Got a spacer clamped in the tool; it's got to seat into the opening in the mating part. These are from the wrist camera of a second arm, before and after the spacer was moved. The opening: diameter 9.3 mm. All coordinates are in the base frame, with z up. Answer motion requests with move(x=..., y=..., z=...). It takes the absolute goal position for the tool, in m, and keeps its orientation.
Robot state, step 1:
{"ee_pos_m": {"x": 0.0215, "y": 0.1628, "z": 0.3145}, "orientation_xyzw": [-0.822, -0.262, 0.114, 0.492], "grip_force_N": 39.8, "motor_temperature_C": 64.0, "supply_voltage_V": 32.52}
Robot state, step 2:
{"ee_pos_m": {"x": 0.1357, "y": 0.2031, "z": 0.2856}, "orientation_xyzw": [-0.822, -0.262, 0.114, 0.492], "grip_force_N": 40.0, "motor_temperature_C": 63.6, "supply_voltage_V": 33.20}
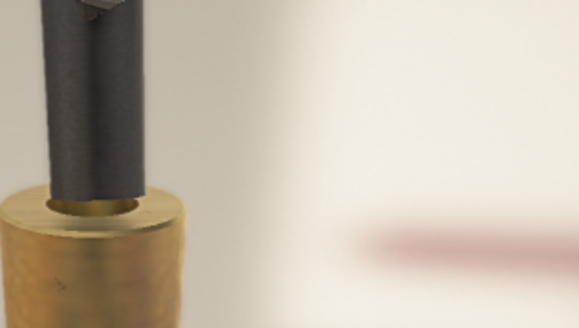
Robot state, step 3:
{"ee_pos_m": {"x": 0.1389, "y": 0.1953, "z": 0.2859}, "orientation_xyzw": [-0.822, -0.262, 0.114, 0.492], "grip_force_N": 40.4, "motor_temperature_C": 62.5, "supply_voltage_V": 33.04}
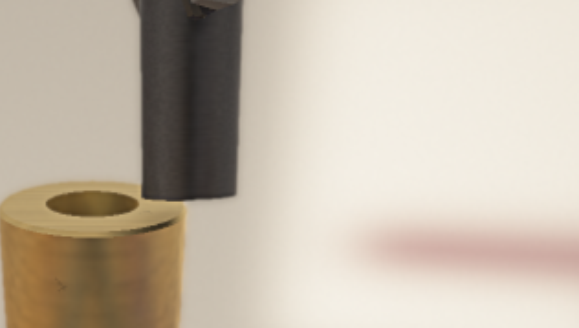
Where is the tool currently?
{"x": 0.1389, "y": 0.1953, "z": 0.2859}
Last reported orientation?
[-0.822, -0.262, 0.114, 0.492]
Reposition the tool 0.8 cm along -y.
move(x=0.1389, y=0.1873, z=0.2859)
